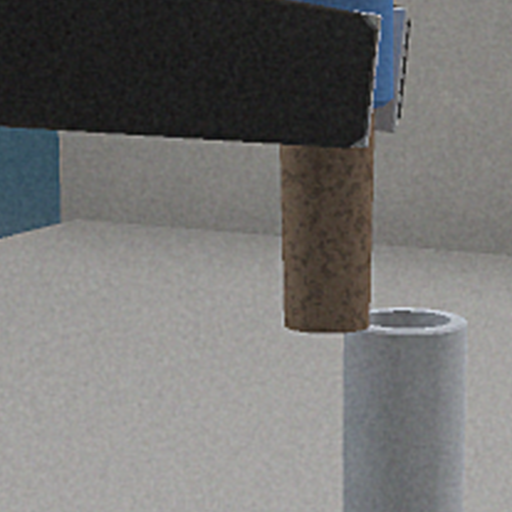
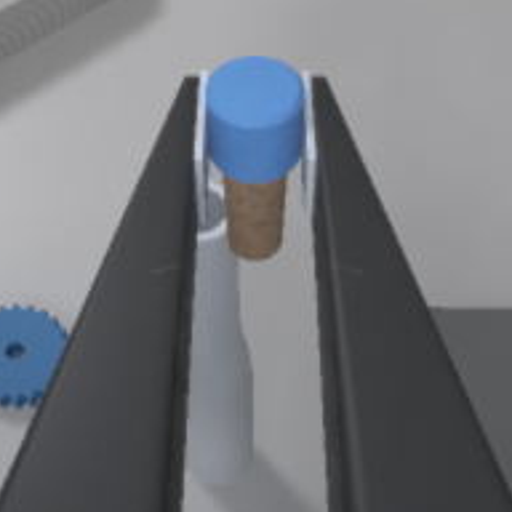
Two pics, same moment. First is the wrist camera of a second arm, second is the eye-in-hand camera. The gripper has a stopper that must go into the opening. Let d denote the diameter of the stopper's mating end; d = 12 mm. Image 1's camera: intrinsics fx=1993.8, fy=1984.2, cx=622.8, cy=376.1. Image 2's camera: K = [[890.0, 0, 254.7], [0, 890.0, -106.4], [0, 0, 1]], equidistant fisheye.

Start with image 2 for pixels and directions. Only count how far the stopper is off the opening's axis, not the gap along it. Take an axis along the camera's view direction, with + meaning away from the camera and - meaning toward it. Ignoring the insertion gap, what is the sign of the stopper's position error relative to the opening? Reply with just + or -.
-

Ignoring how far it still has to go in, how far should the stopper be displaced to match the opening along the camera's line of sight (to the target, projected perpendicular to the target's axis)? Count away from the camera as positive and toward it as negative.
+8.9 mm

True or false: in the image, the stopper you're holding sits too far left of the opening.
False
